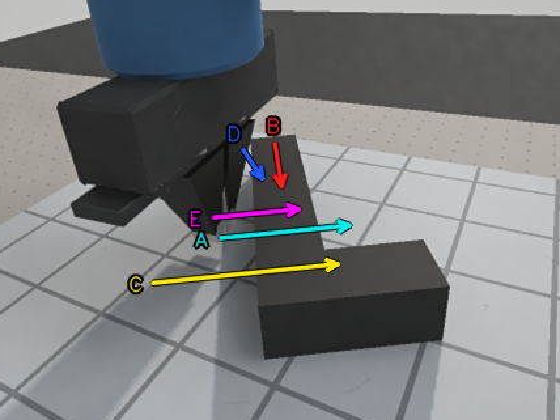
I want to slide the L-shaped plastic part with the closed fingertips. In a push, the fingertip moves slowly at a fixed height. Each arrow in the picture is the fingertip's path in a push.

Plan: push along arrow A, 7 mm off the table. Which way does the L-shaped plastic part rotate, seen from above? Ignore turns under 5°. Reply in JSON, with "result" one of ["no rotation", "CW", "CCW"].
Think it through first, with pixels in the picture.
The push goes from (220, 238) to (349, 225).
In the picture, it goes mostly right.
The center of mass is at (301, 233). Projected to the push's height, it's at (302, 243).
The push's line passes above the center of mass.
Pushing right, above the center of mass, turns it clockwise.
Answer: {"result": "CW"}
